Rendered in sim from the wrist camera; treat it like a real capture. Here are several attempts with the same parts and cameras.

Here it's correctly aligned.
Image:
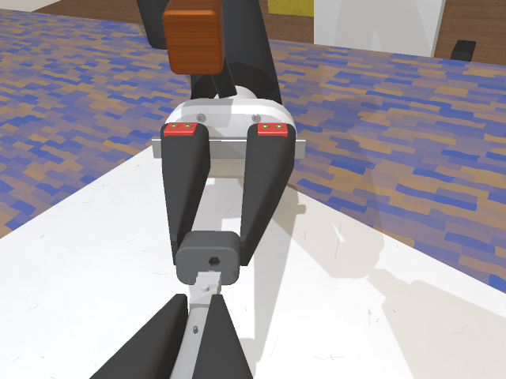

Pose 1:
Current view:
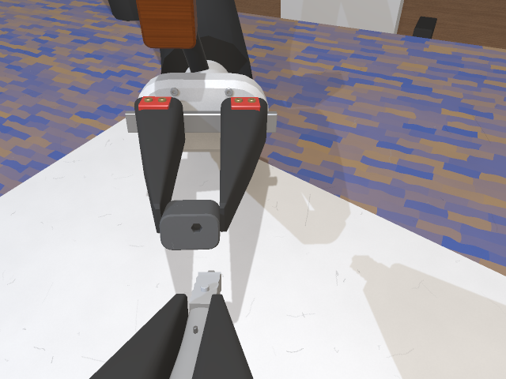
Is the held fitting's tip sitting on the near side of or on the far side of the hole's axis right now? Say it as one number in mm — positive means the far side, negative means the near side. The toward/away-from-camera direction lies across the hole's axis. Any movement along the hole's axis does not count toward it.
6
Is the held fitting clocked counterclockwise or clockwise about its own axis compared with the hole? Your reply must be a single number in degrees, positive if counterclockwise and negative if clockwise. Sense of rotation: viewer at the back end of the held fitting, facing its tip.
0
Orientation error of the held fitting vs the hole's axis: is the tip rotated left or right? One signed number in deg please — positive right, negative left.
5
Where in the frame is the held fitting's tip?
(211, 274)
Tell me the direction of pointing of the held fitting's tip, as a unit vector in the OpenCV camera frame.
[0.01, -0.27, 0.96]

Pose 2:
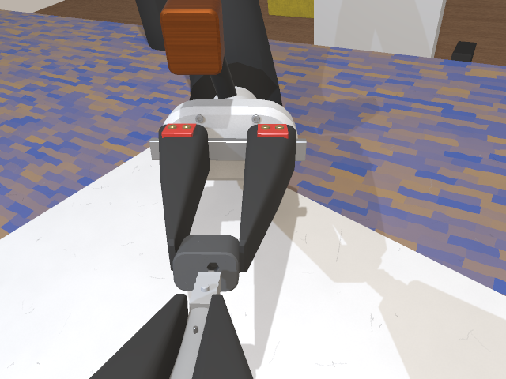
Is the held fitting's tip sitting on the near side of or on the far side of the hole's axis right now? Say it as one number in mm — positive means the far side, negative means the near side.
0
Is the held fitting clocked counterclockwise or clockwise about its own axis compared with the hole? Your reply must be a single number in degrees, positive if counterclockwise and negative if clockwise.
0
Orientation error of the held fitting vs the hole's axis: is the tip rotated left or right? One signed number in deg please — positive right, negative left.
0
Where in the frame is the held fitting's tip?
(211, 274)
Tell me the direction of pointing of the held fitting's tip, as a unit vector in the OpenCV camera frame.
[0.01, -0.27, 0.96]
